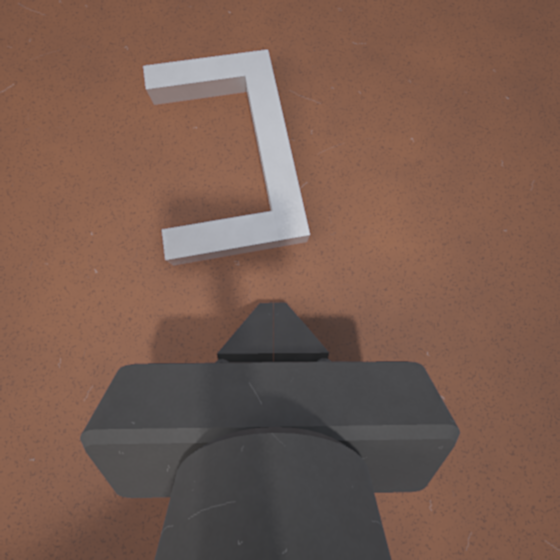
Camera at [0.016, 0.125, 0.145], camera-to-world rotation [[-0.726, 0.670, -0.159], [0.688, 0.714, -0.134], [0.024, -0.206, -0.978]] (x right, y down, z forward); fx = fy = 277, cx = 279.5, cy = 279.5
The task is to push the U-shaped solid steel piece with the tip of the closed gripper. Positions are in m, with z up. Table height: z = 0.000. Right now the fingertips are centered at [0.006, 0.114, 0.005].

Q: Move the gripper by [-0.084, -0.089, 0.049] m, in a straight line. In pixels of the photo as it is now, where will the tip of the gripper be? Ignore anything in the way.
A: [274, 7]

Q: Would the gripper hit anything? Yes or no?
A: No

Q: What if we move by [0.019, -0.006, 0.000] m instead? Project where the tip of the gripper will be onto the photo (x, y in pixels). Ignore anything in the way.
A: [237, 325]
